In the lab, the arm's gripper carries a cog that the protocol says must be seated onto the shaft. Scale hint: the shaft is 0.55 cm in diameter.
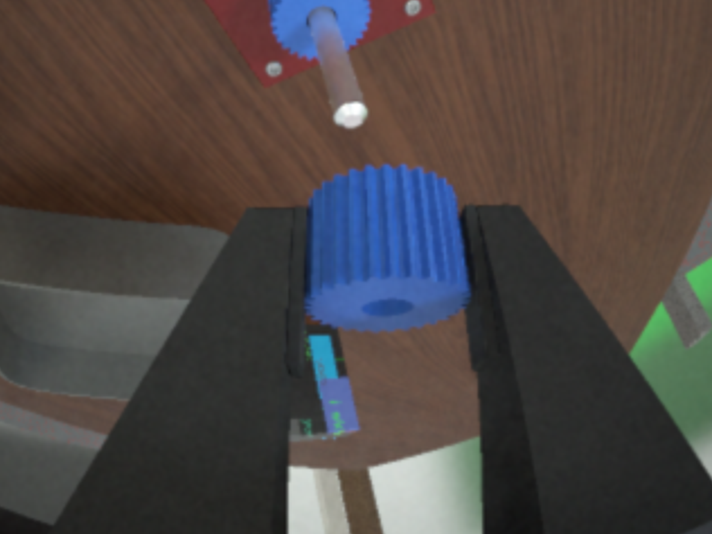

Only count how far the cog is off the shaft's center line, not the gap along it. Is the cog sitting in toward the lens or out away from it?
out

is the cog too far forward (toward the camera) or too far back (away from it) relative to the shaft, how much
too far back, 1.0 mm

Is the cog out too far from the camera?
Yes

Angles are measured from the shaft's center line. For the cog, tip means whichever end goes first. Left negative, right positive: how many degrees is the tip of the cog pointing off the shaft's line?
11.3°

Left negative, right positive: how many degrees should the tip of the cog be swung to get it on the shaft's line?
-11.3°
